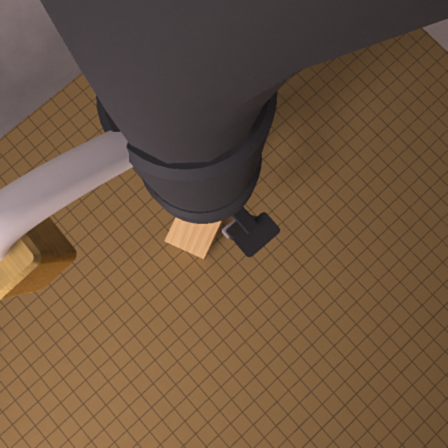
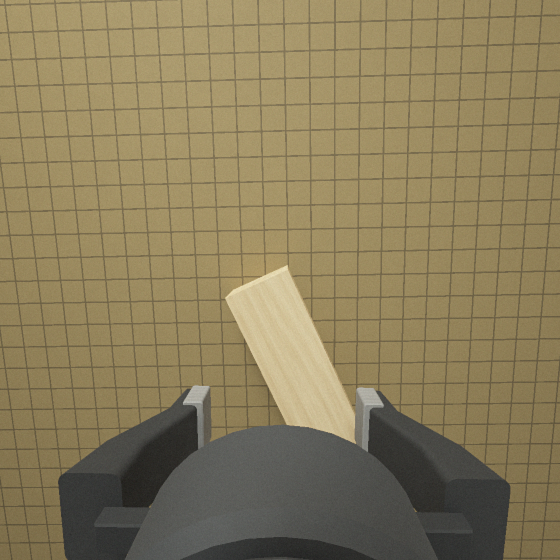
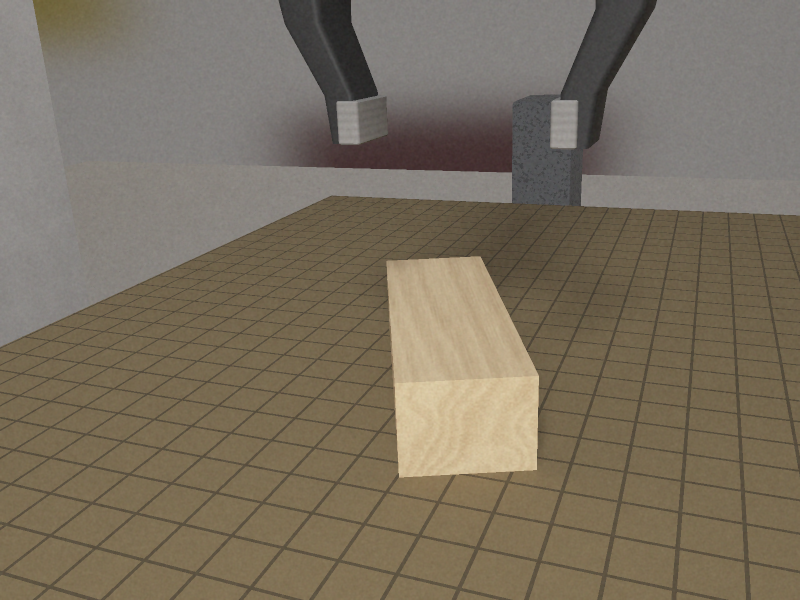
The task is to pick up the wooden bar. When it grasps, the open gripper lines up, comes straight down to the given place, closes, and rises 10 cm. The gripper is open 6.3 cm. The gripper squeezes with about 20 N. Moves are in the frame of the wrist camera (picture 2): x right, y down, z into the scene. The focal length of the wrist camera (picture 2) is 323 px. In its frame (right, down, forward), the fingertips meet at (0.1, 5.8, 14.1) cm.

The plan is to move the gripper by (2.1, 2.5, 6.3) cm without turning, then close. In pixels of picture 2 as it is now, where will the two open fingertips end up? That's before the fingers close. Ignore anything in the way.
(264, 411) and (364, 412)

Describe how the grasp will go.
The fingers miss it, and close on air.

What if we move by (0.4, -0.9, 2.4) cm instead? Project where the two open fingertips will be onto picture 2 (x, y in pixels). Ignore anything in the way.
(228, 374) and (351, 376)

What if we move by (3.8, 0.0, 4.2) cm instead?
(294, 381) and (405, 383)
